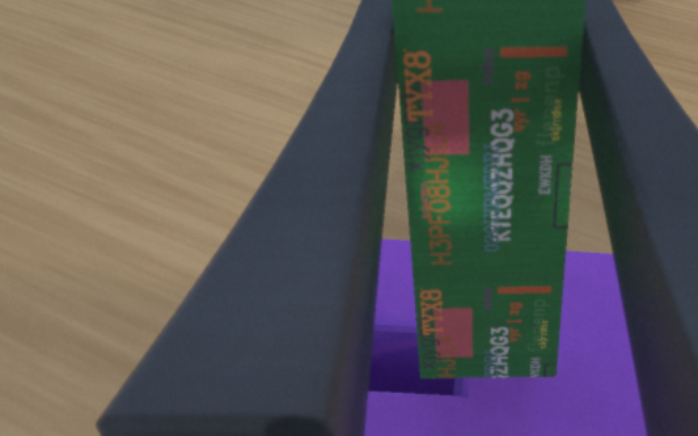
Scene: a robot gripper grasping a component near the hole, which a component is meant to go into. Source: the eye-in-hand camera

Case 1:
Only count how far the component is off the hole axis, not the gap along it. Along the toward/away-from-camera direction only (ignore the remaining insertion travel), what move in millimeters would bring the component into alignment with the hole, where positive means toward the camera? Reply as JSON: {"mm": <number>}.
{"mm": -2}

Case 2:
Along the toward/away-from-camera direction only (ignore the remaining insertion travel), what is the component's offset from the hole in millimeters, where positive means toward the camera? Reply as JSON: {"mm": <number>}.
{"mm": 2}

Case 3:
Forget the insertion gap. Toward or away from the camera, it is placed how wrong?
Too much toward the camera

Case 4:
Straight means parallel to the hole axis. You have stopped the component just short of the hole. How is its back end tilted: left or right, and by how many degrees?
Left, 7°

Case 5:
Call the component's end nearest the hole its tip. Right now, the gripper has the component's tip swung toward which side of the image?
Right

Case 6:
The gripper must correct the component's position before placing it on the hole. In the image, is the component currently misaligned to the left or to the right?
To the right

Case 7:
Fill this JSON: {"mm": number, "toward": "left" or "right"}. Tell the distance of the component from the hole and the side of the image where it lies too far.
{"mm": 19, "toward": "right"}
